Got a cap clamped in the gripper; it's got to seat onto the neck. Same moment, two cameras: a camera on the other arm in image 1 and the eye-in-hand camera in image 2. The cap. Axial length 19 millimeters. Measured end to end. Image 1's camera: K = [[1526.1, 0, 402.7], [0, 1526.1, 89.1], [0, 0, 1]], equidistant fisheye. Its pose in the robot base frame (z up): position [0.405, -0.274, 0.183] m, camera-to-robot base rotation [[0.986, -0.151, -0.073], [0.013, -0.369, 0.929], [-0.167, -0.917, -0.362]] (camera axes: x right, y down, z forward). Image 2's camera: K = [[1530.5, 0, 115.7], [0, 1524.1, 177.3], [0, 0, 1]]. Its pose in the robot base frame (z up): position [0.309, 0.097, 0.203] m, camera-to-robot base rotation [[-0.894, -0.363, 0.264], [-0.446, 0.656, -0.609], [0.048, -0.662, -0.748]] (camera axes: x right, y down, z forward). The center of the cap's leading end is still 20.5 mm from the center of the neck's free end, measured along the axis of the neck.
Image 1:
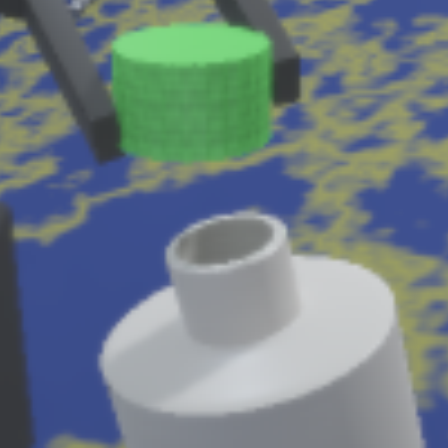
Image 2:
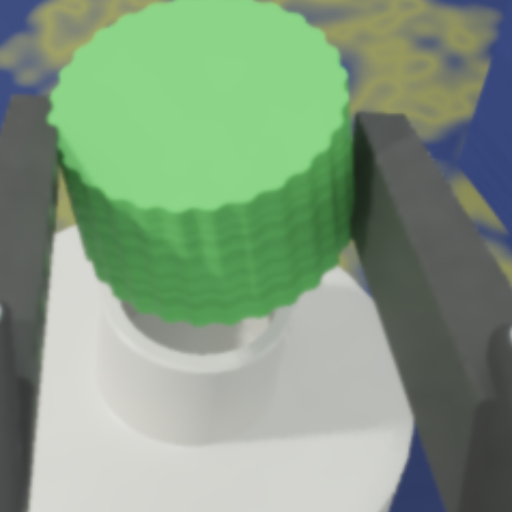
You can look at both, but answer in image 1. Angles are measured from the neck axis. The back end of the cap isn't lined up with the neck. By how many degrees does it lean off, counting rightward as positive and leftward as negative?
+11.3°
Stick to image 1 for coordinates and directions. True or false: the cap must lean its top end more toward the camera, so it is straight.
True
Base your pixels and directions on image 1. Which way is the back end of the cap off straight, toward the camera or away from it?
Away from the camera, by 2.9°.
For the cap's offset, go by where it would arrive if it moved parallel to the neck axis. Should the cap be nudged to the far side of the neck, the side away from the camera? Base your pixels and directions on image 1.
No
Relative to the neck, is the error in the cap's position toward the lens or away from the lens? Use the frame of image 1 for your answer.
Away from the lens
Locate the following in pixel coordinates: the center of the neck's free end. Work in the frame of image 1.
(224, 240)
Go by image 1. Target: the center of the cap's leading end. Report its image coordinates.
(193, 137)
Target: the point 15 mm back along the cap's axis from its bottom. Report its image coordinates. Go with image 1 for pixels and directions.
(191, 62)
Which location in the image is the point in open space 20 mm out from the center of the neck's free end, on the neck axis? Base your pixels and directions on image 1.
(202, 148)
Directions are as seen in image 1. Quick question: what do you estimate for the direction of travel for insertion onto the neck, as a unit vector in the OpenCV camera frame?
[0.17, 0.92, 0.36]
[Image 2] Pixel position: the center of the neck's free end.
(197, 288)
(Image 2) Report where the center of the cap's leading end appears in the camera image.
(216, 214)
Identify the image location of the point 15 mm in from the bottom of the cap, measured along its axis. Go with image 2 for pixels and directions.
(200, 121)
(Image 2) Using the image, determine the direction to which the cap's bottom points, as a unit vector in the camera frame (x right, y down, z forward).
[0.16, 0.65, 0.74]
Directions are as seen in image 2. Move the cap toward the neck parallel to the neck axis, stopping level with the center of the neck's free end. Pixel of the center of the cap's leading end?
(199, 324)
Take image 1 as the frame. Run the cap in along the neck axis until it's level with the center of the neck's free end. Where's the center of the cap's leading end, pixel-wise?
(215, 231)
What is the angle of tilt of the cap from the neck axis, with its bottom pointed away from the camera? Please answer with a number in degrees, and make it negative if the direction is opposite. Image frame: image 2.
1.9
